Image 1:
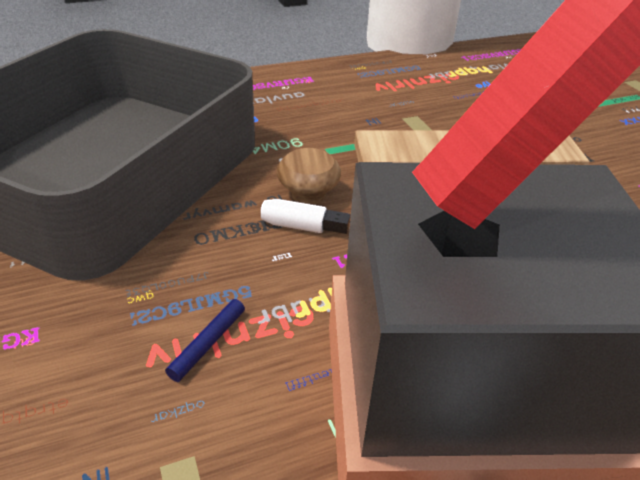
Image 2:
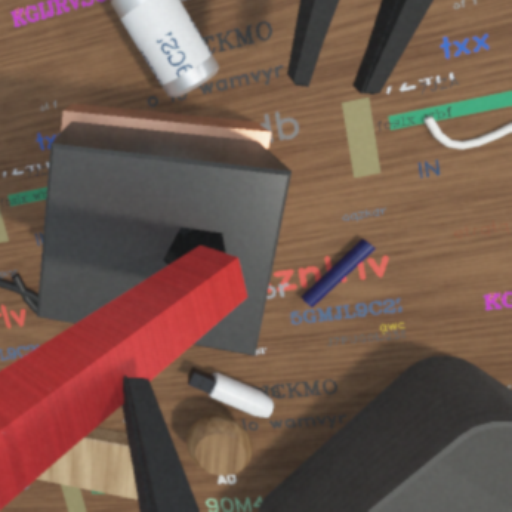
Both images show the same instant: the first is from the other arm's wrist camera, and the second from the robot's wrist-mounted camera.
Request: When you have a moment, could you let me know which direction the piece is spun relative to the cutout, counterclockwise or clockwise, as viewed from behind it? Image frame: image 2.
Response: Counterclockwise
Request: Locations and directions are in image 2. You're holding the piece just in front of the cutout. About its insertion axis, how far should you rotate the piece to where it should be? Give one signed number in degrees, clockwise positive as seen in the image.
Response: +4°
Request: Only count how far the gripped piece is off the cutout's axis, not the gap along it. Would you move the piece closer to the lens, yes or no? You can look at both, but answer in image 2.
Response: Yes
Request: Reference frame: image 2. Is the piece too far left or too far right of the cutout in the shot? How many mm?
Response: Right, 5 mm
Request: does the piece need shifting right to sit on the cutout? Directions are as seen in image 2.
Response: no
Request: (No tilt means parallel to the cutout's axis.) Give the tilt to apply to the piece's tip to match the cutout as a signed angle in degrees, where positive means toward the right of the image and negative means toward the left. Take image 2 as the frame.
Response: -34°
